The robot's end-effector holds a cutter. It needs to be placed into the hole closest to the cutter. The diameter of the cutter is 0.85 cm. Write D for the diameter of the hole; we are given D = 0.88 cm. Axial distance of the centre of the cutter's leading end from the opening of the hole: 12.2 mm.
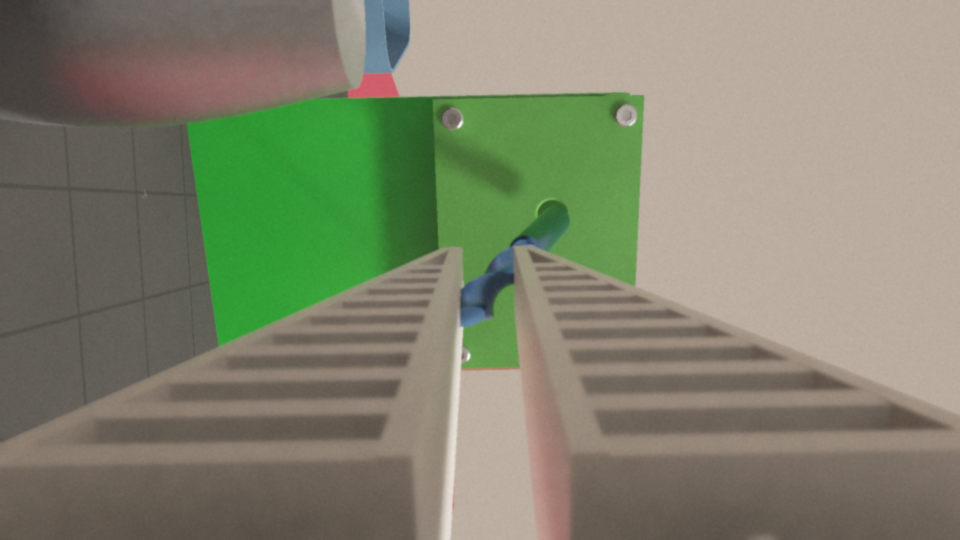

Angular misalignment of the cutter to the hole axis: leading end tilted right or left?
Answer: right
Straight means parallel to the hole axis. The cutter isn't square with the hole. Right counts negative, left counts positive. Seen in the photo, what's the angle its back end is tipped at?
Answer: 18.5°
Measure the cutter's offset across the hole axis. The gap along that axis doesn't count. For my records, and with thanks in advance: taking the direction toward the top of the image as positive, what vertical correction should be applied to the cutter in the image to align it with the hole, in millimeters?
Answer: -0.8 mm
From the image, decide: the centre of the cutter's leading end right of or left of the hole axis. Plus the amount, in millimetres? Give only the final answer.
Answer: 0.1 mm right
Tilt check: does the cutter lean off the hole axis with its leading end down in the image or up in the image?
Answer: up
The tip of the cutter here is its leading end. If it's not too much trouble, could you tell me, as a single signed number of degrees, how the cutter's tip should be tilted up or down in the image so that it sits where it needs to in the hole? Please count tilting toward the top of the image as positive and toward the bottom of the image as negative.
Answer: -2.0°
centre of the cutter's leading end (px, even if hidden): (556, 220)
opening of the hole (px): (551, 214)
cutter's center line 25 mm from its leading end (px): (534, 242)
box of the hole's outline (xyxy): [537, 200, 565, 228]
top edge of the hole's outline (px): (552, 200)
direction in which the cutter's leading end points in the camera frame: [0.32, -0.30, 0.90]
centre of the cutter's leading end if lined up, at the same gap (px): (555, 222)
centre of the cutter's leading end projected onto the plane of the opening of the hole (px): (552, 211)
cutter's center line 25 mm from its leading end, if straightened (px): (566, 240)
